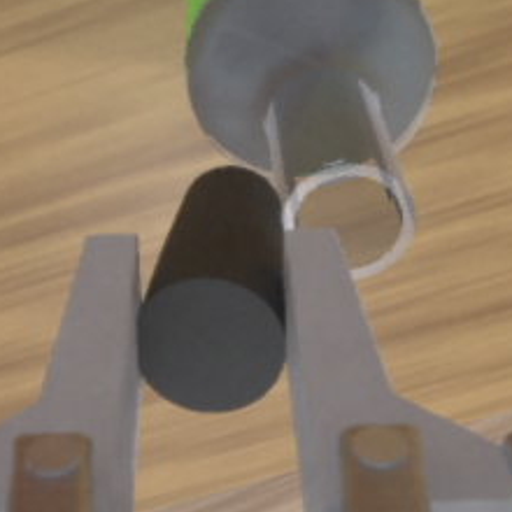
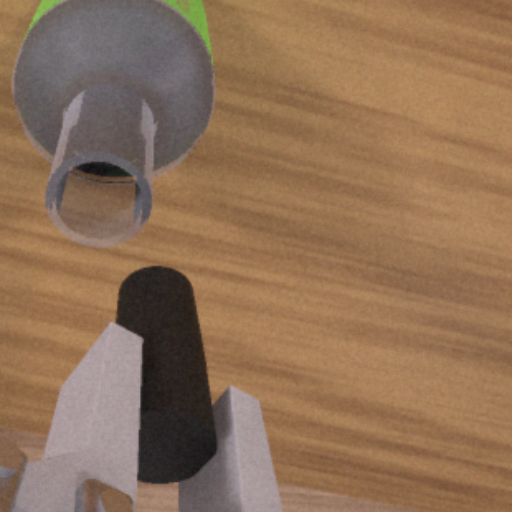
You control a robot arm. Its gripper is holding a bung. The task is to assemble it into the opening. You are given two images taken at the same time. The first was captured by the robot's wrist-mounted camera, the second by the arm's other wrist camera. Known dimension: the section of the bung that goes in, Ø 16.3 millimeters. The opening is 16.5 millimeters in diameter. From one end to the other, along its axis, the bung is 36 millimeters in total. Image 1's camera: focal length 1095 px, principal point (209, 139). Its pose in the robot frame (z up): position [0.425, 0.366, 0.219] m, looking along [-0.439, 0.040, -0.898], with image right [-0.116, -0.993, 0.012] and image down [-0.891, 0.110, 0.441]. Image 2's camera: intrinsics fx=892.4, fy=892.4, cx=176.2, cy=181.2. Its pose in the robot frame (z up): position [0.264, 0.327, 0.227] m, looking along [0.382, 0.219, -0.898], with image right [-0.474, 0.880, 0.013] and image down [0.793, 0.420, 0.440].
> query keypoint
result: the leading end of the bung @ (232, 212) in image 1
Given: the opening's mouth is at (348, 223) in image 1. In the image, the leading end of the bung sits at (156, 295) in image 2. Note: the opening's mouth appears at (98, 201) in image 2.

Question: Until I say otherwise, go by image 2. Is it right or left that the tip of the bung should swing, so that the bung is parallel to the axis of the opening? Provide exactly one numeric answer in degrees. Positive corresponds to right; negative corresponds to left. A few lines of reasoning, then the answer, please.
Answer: Tip at (156, 295)
30 mm back along its center line: (161, 418)
If it were straight, that would be at (154, 399)
The difference has a component of 8.3 px right
At about 6.24 px/mm, that's 8.3 / 6.24 = 1.3 mm
Its back end leans asin(1.3 / 30) = 2° that way, so its tip points left
Answer: 2
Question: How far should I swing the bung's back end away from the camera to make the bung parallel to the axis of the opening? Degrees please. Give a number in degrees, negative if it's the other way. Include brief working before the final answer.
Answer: Tip at (156, 295)
30 mm back along its center line: (161, 418)
If it were straight, that would be at (154, 399)
The difference has a component of 19.4 px away from the camera
At about 4.92 px/mm, that's 19.4 / 4.92 = 3.9 mm
Its back end leans asin(3.9 / 30) = 7° that way, so its tip points toward the camera
Answer: -7
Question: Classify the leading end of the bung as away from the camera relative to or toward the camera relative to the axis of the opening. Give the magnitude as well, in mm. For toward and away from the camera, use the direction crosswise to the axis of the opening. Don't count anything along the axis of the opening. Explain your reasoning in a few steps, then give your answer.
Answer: Image 2: tip at (156, 295), opening at (98, 201)
Image 1: tip at (232, 212), opening at (348, 223)
Let g be the gap along the axis, d the offset away from image 2's camera, and s the offset to the right in image 2
s ≈ 12.1 mm
In image 2 it looks 16.1 mm out along the axis: 0.46 g + 0.88 d - 0.07 s = 16.1
In image 1 it looks -5.3 mm out along the axis: 0.52 g - 0.82 d + 0.22 s = -5.3
Solving: g = 8.3 mm, d = 14.9 mm
Answer: away, 14.9 mm
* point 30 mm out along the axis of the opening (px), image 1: (378, 344)
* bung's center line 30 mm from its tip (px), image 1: (213, 320)
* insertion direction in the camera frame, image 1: [-0.01, -0.44, 0.90]
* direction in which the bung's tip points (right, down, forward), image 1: [0.09, -0.35, 0.93]
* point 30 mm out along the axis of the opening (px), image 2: (86, 287)
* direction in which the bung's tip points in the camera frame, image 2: [-0.05, -0.56, 0.83]
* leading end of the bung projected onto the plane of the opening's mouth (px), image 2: (156, 272)
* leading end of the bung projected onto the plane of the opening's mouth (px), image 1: (230, 184)
